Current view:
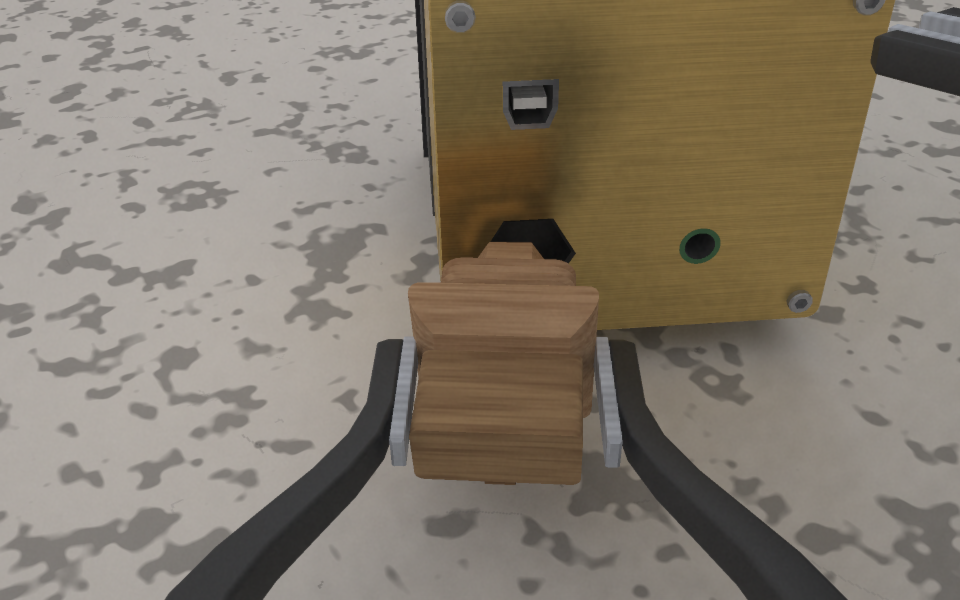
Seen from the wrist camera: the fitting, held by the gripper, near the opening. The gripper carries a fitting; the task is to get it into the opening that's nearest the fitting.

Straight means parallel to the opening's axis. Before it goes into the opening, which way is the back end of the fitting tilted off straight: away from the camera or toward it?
The back end is tilted 6° away from the camera.

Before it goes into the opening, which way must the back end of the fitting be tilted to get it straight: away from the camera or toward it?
The back end must be tilted 6° toward the camera.

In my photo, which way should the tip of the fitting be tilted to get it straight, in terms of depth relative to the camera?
Away from the camera

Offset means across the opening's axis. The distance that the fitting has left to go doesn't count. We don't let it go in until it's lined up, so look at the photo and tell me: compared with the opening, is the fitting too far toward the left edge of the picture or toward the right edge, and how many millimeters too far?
Toward the left edge, 4 mm

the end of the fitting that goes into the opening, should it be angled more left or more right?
left

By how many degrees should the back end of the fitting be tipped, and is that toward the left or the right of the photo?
10°, toward the right.
